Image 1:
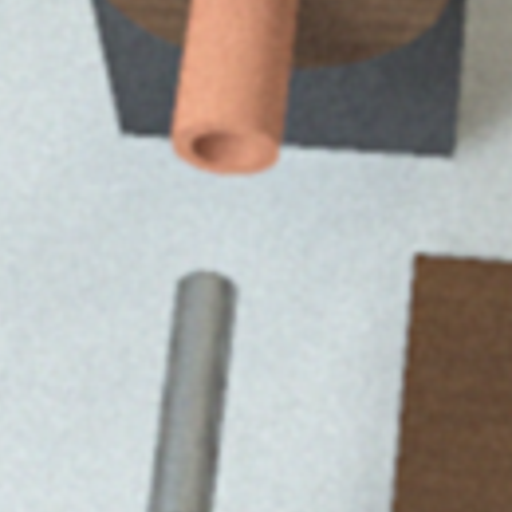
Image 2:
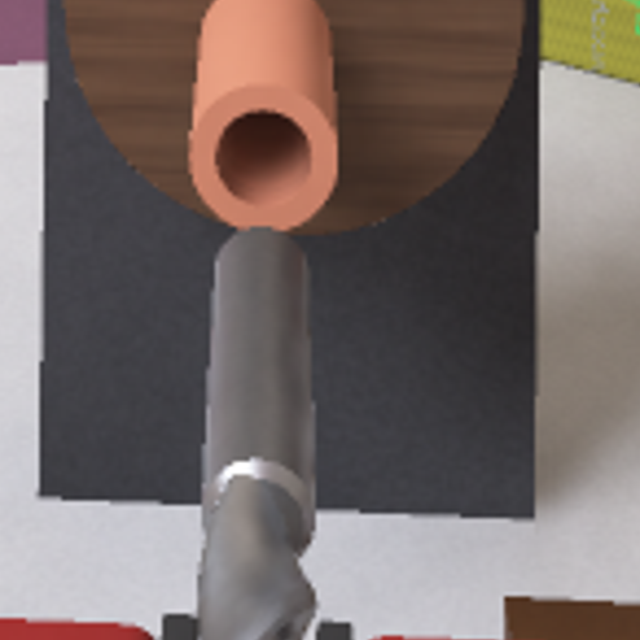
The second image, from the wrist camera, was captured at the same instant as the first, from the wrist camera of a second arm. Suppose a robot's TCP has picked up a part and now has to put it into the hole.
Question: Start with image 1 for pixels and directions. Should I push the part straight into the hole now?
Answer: Yes. It's lined up and straight, so slide it straight in.
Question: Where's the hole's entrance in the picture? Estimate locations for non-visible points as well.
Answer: (225, 149)
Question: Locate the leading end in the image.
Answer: (208, 281)
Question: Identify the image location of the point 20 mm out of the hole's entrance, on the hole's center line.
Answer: (204, 312)
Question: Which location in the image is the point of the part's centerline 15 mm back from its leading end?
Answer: (192, 410)
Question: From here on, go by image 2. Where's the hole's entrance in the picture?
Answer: (263, 158)
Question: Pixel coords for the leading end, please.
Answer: (261, 268)
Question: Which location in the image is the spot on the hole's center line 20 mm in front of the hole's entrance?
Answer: (261, 294)
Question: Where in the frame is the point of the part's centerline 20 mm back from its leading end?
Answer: (259, 438)
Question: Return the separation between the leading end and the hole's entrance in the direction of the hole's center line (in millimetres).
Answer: 16.3
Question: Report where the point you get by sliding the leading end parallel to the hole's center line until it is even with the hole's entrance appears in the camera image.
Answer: (263, 160)
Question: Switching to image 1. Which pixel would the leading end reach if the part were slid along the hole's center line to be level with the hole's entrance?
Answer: (225, 150)
